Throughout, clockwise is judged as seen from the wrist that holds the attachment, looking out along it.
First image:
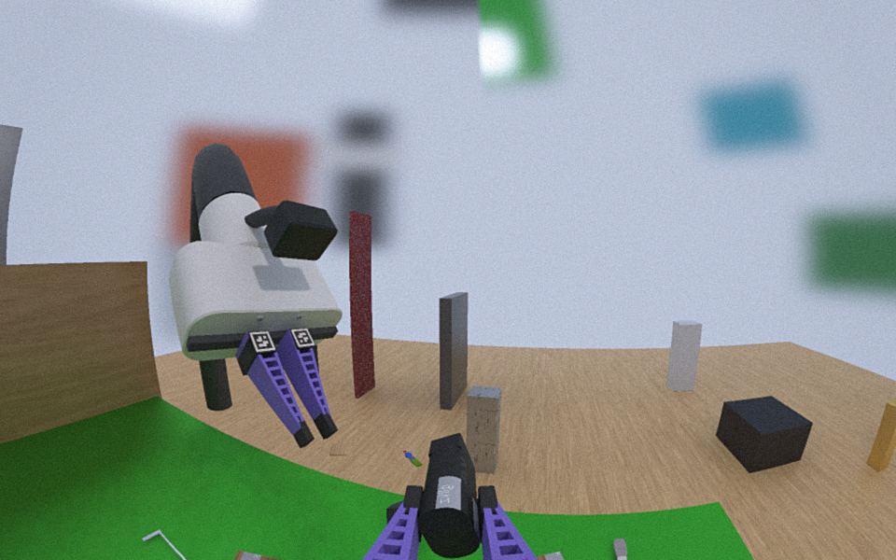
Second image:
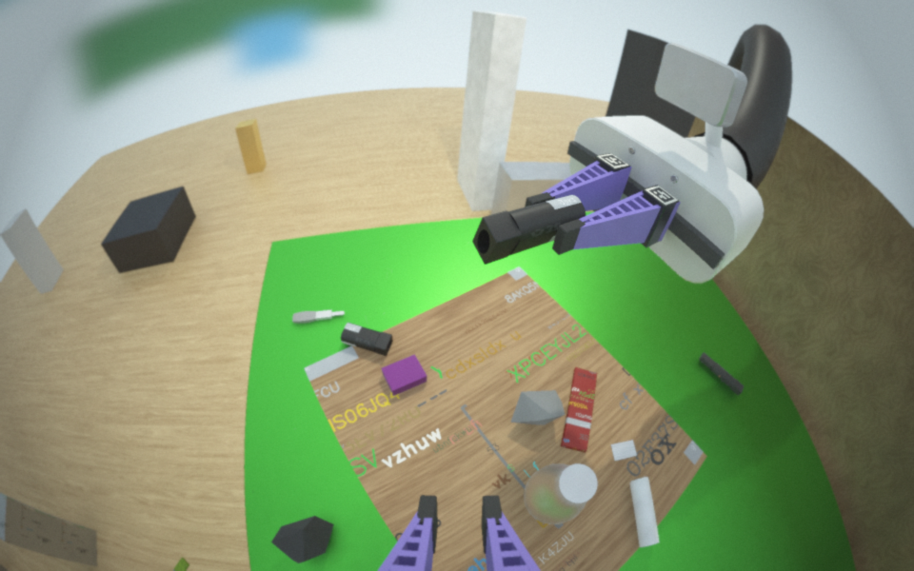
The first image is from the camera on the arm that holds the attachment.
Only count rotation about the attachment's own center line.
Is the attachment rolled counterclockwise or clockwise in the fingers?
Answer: counterclockwise
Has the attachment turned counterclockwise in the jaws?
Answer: yes
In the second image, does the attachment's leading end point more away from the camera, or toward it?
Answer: toward
